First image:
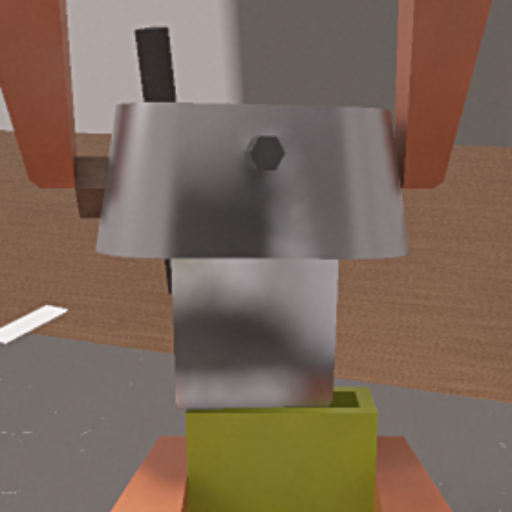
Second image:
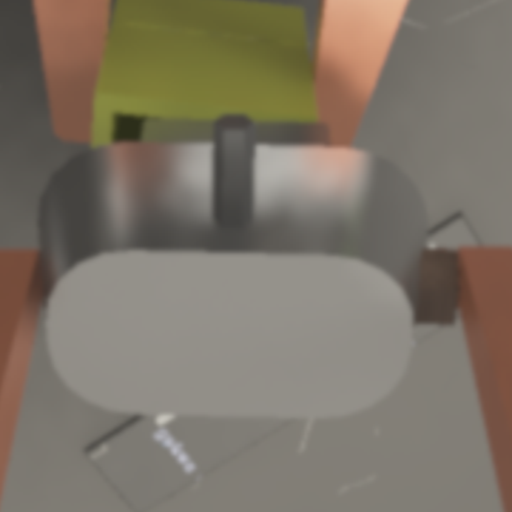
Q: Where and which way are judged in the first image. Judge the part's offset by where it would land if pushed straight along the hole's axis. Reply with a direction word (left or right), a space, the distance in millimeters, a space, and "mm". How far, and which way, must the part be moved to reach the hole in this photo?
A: right 5 mm

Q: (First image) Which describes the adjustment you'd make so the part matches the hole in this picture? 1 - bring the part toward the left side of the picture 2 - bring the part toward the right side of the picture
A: 2

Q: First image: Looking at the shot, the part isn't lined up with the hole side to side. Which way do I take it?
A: Right

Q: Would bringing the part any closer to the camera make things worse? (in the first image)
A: Yes

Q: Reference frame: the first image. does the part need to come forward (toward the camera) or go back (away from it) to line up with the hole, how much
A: back, 1 mm

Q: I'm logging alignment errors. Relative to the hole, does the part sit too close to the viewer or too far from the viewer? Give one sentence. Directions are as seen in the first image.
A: It sits too close to the viewer.
